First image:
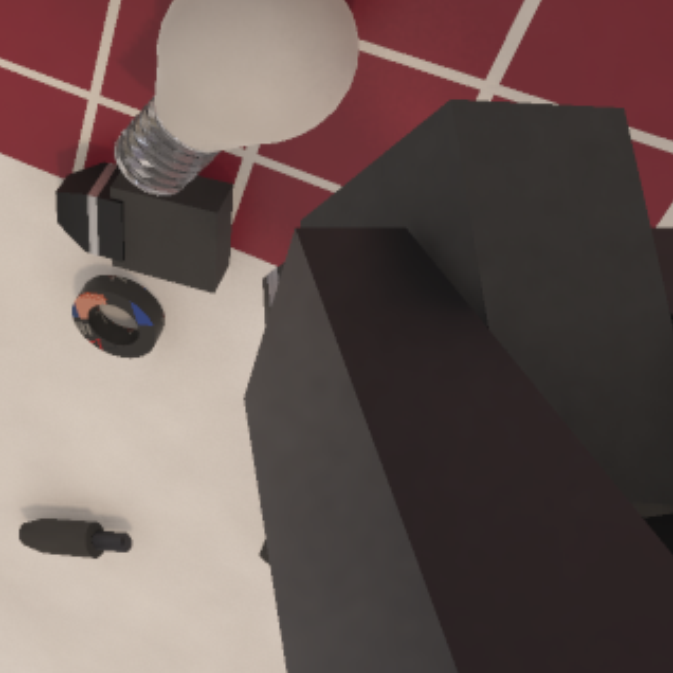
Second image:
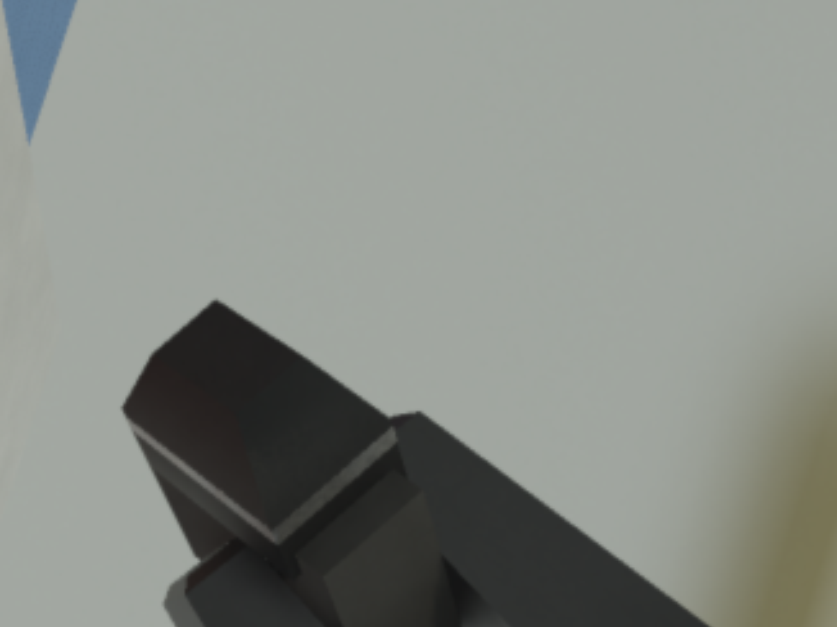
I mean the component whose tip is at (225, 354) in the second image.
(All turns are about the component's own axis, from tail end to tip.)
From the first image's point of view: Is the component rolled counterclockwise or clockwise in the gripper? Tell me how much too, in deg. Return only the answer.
3 degrees clockwise
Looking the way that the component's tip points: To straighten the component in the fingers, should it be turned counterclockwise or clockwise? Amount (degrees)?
3 degrees counterclockwise
